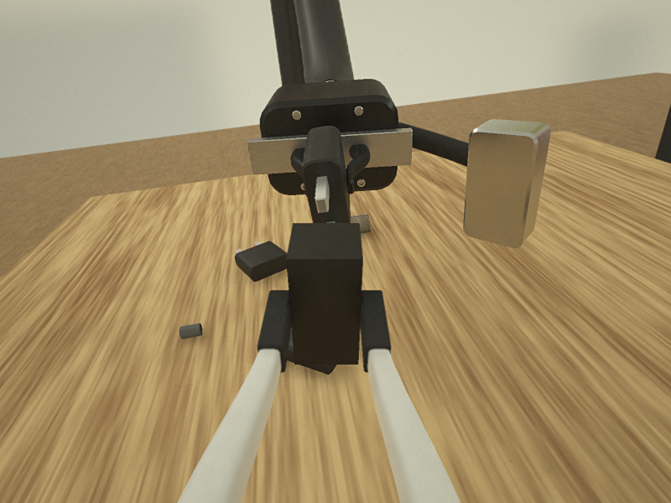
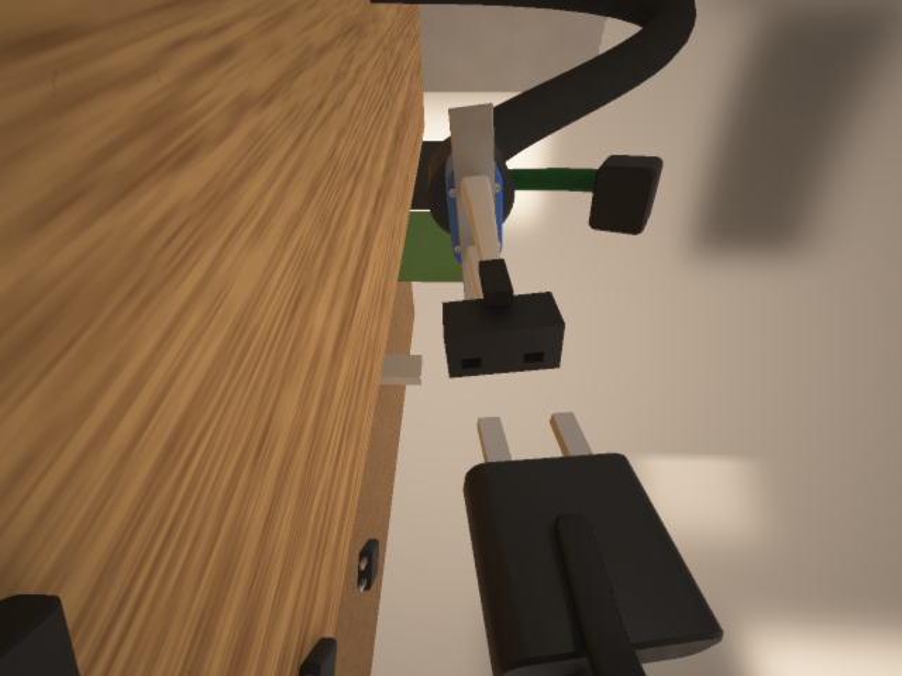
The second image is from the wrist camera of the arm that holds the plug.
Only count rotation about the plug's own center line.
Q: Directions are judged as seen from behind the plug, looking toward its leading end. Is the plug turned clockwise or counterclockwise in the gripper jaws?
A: Clockwise
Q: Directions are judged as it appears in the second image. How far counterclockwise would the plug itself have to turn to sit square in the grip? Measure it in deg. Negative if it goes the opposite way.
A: +5
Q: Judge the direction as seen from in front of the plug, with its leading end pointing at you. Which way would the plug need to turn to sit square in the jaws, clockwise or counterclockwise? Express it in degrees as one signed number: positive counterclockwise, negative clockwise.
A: -5
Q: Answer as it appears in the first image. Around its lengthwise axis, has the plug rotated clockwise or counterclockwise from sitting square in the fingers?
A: Counterclockwise
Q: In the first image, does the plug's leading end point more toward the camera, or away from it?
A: Toward
